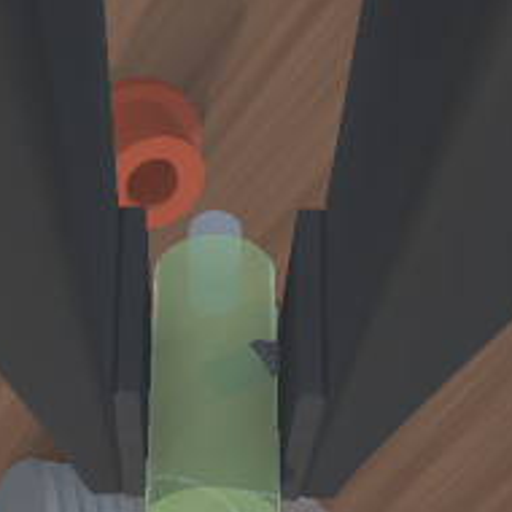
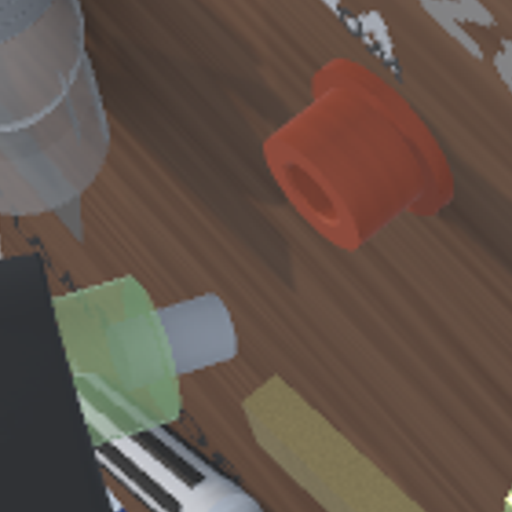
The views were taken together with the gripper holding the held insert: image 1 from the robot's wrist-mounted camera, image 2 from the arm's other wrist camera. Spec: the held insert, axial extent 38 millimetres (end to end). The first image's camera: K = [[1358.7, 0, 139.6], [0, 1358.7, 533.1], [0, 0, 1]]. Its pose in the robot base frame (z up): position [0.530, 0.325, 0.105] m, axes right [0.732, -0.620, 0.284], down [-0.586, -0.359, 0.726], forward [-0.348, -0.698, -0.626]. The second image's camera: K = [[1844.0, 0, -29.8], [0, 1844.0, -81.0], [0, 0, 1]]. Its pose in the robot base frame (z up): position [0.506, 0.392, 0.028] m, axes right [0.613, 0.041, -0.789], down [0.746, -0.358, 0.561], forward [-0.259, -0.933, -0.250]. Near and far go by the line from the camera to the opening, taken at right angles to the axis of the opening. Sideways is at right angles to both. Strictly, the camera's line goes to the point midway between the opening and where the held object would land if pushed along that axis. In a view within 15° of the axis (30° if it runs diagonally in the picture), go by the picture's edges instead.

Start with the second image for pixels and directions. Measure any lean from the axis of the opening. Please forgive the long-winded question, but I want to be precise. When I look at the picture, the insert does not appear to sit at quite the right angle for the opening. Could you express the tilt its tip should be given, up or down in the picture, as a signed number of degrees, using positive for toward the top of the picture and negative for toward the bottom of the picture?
+20.4°

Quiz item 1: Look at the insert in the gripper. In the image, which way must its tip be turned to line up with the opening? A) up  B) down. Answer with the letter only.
A

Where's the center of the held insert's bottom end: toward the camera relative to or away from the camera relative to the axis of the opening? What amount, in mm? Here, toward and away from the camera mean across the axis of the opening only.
Toward, 0.8 mm

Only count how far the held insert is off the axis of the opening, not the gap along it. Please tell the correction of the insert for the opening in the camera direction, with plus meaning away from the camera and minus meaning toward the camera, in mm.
+0.8 mm
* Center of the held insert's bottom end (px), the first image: [214, 228]
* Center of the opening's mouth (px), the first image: [153, 184]
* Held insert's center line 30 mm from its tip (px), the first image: [213, 453]
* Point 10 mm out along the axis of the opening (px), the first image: [179, 233]
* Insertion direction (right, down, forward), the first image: [-0.28, -0.73, 0.63]
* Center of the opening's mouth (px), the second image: [310, 194]
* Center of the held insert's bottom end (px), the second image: [223, 325]
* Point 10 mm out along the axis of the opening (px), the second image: [228, 260]
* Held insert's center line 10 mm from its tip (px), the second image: [118, 357]
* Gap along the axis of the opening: 14.3 mm
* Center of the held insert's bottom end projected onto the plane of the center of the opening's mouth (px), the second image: [342, 227]
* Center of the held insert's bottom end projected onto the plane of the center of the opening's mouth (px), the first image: [175, 156]
